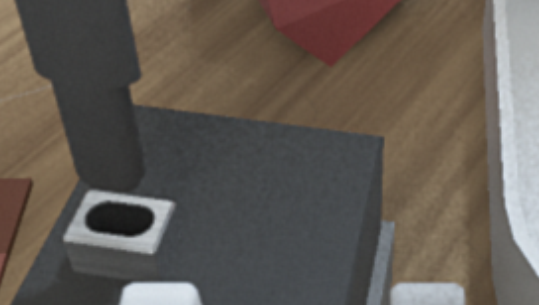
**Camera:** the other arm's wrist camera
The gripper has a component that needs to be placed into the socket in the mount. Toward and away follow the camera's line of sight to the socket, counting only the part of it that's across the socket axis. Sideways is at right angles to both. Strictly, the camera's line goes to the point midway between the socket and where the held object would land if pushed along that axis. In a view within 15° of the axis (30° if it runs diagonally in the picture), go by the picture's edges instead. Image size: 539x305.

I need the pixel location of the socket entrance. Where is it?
(119, 218)
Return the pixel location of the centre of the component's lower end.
(113, 179)
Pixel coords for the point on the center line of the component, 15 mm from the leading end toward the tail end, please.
(90, 83)
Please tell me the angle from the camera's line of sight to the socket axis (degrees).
41
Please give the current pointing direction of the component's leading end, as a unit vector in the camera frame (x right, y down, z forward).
[-0.02, 0.79, 0.61]
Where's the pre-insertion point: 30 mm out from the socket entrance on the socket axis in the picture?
(74, 33)
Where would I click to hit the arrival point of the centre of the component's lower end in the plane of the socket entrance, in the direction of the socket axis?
(127, 236)
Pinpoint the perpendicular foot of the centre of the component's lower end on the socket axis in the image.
(105, 161)
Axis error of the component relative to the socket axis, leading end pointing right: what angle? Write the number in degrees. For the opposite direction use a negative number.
0
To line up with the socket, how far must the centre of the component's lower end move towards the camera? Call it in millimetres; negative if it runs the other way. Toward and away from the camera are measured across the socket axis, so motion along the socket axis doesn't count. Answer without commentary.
-3.1
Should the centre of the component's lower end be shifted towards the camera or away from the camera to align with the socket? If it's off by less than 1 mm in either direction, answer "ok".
Away
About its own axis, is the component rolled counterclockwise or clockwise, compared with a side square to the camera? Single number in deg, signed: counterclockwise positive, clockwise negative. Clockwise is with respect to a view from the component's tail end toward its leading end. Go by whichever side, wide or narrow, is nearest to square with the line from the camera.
-32
